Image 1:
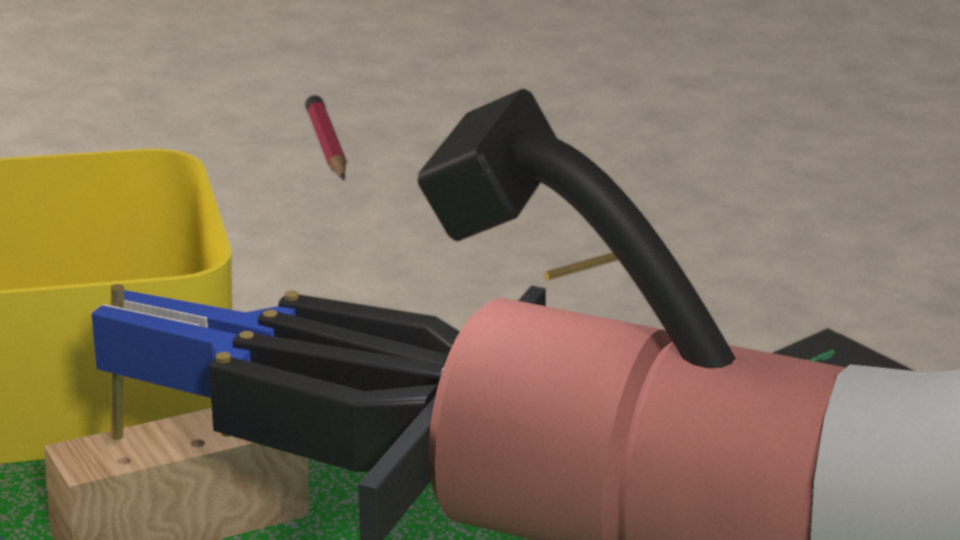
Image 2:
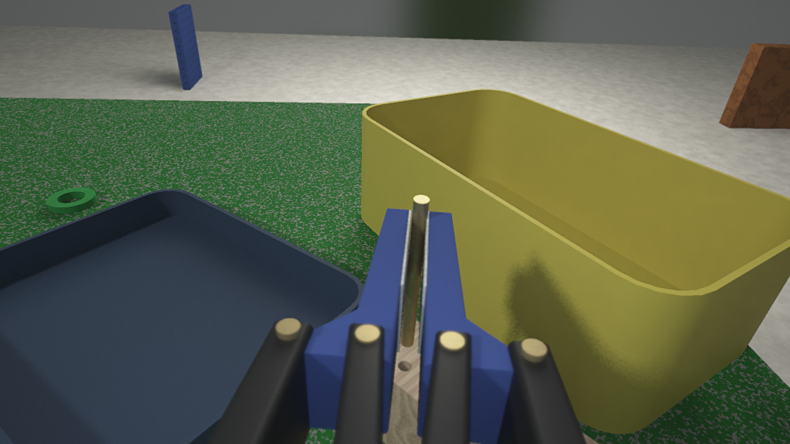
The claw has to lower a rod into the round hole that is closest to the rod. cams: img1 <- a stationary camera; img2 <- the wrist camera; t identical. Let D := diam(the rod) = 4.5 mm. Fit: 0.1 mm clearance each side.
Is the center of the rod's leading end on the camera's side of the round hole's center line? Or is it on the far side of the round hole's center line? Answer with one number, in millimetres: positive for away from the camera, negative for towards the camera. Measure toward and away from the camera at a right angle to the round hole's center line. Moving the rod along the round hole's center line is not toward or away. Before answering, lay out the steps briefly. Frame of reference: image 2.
Image 2: bottom at (407, 342), round hole at (404, 365)
Image 1: bottom at (117, 436), round hole at (124, 460)
Let g be the gap along the axis, d the offset away from image 2's camera, and s the offset to the right in image 2
s ≈ 0.2 mm
In image 2 it looks 7.8 mm out along the axis: 0.67 g + 0.74 d = 7.8
In image 1 it looks -2.0 mm across the axis (right is positive): -0.84 d + 0.55 s = -2.0
Solving: g = 8.9 mm, d = 2.5 mm
Answer: 2.5

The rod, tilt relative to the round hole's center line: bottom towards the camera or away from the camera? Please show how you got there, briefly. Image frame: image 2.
If it were straight, the rod would be seen about 45° from end-on
It's seen about 42° from end-on
Its upper end leans 45 - 42 = 3° towards the camera, so its bottom points away from the camera
Answer: away
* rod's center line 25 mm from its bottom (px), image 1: (117, 373)
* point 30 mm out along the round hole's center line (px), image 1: (120, 385)
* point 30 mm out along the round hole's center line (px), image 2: (410, 300)
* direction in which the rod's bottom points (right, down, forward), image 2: [-0.06, 0.82, 0.57]
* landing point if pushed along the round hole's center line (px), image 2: (405, 360)
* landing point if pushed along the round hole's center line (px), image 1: (118, 458)

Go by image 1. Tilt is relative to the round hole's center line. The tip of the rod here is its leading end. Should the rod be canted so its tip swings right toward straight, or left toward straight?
Right

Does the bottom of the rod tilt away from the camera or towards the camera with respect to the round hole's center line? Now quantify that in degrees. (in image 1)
away, 1°
